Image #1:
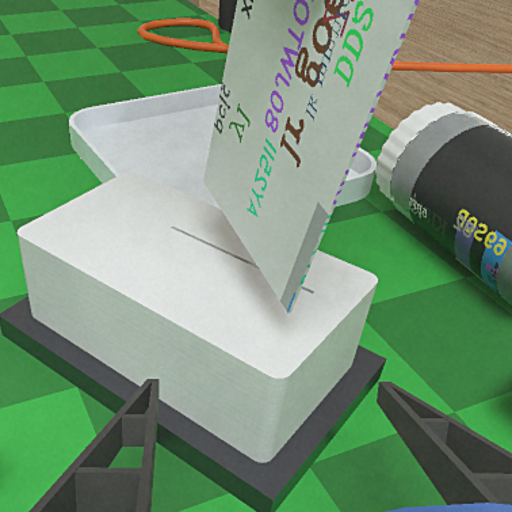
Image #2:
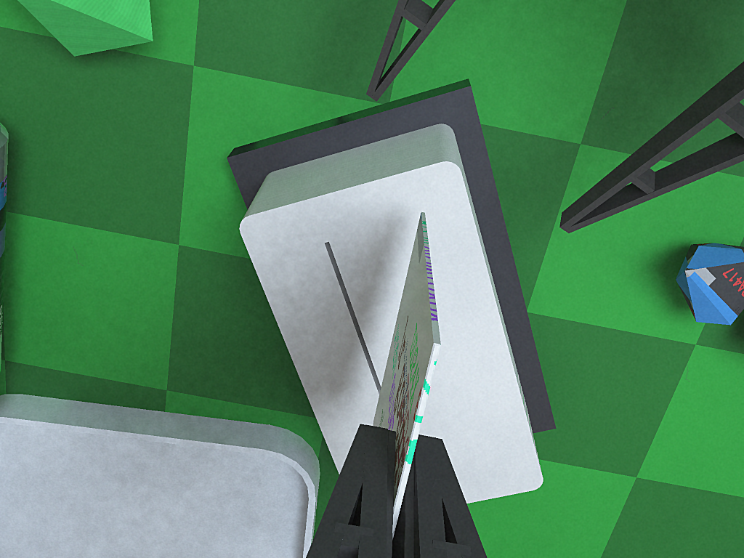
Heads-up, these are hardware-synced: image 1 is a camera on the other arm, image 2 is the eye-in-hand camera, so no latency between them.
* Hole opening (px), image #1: (237, 257)
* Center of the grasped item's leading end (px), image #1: (243, 241)
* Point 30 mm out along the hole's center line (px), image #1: (247, 170)
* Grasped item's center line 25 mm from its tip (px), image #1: (264, 166)
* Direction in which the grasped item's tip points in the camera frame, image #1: [-0.11, 0.63, 0.77]
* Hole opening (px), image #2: (358, 331)
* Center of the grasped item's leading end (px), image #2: (398, 320)
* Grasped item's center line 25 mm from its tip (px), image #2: (396, 359)
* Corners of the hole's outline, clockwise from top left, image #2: (325, 246), (330, 245), (388, 408), (384, 409)
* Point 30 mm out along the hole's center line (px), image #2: (350, 396)
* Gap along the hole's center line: 17 mm
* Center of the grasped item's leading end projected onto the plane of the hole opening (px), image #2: (399, 288)
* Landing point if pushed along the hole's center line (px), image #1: (237, 291)

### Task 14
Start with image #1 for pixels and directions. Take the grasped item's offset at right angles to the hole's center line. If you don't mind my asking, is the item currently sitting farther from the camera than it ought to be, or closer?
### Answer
closer

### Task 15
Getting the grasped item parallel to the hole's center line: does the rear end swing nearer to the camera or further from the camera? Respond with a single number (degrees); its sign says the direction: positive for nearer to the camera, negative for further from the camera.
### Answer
-8

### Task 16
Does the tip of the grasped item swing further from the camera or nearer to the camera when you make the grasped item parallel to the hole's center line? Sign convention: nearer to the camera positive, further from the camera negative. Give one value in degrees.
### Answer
8

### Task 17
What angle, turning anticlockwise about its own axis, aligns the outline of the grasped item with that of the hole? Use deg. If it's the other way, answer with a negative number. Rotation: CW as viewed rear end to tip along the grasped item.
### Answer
28

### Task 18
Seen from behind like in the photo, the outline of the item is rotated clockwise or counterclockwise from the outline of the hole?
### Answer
clockwise

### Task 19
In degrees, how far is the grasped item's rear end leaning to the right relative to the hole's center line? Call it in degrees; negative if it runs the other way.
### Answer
7

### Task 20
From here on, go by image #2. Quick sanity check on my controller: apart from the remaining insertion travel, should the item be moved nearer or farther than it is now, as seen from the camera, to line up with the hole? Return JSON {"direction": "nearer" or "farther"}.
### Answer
{"direction": "farther"}

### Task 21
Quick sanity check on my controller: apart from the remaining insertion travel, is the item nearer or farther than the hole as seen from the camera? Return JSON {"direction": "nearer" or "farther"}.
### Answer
{"direction": "nearer"}
